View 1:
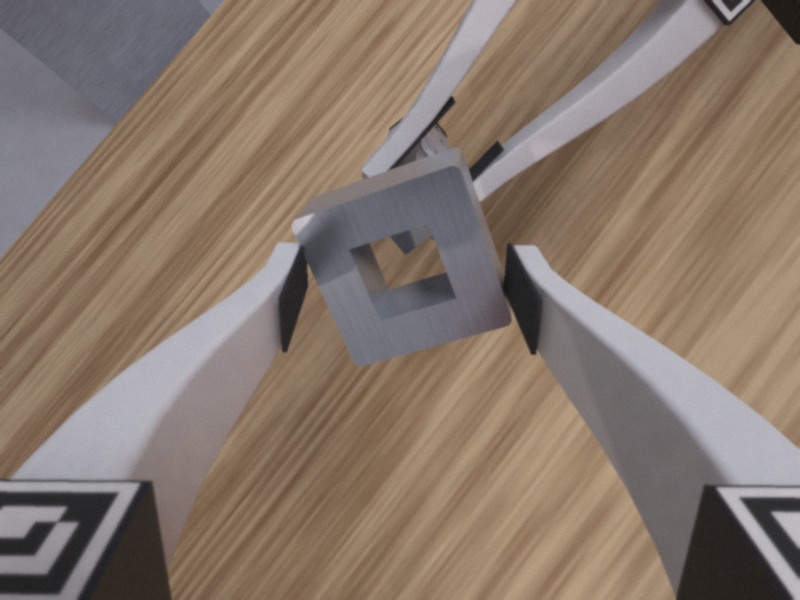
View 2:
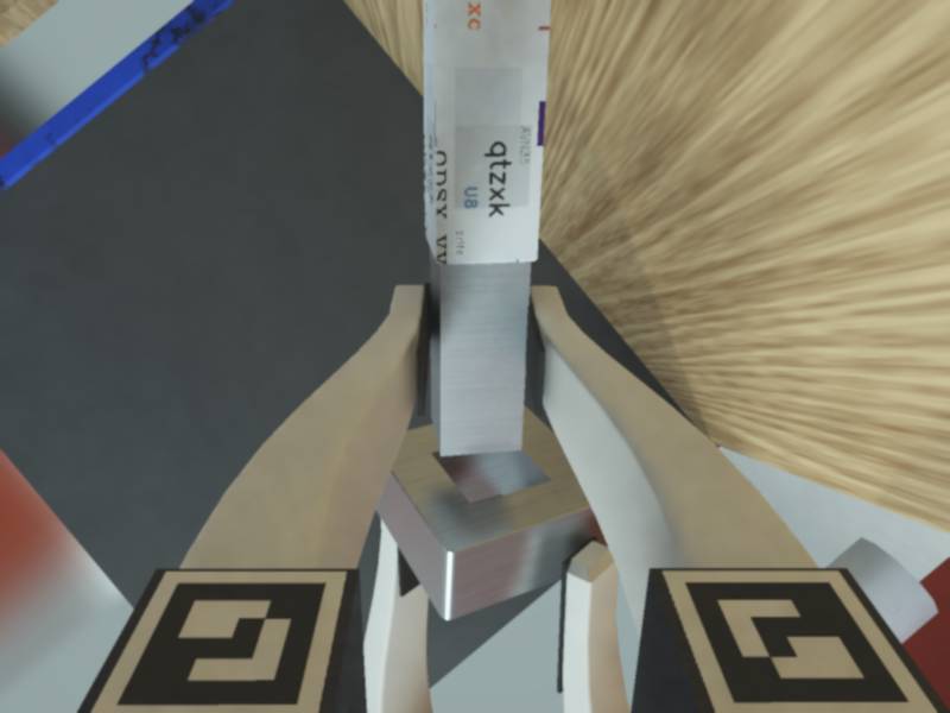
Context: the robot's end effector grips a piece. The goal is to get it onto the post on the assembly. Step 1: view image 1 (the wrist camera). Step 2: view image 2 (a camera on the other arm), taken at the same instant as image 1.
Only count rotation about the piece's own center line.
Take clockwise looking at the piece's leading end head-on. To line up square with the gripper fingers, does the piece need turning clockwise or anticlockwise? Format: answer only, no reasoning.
anticlockwise

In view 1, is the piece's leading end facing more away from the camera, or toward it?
away
